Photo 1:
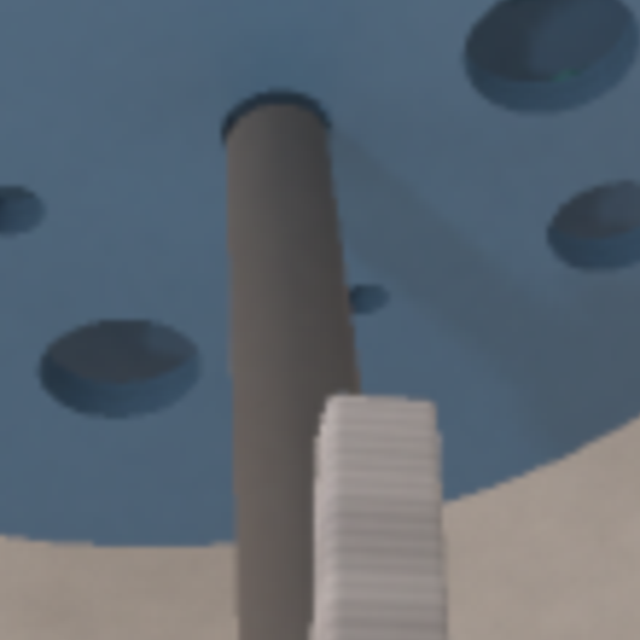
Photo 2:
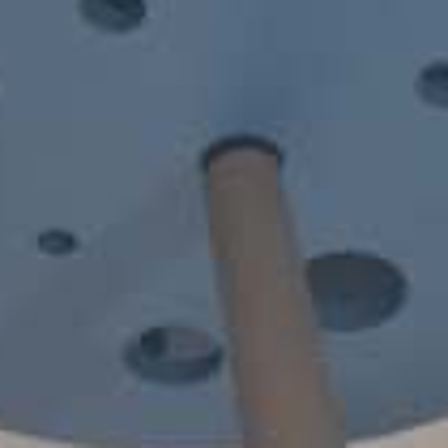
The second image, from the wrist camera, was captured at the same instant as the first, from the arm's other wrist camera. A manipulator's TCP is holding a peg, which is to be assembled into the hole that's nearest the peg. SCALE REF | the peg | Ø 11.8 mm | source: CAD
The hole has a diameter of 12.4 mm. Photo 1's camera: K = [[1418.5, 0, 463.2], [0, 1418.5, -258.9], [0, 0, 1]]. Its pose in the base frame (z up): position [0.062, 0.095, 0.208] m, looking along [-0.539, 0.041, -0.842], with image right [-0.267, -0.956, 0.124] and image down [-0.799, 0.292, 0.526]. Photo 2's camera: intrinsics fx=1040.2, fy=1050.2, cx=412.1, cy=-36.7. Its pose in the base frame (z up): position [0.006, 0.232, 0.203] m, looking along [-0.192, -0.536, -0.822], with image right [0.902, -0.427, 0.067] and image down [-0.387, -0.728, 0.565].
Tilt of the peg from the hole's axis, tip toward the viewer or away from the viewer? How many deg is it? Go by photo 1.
12° away

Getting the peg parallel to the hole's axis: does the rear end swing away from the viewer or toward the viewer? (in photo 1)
Away

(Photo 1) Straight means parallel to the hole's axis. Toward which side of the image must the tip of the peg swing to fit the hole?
Right

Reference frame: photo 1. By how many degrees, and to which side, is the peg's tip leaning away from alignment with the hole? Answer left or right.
2 degrees, left
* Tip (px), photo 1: x=277, y=147
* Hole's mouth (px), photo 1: x=277, y=131
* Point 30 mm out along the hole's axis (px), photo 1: x=282, y=358
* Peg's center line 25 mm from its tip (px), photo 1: x=289, y=298
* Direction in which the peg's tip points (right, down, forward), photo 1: [-0.17, -0.34, 0.92]
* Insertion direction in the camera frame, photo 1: [-0.12, -0.53, 0.84]
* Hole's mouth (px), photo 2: x=242, y=166
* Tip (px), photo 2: x=241, y=178
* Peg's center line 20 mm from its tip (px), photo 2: x=262, y=286
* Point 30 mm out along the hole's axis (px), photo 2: x=227, y=338
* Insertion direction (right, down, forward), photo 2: [-0.07, -0.57, 0.82]
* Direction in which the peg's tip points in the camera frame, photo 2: [-0.27, -0.56, 0.79]
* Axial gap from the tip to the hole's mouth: 2.5 mm
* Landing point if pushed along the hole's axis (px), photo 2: x=242, y=166
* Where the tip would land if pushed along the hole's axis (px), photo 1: x=277, y=131
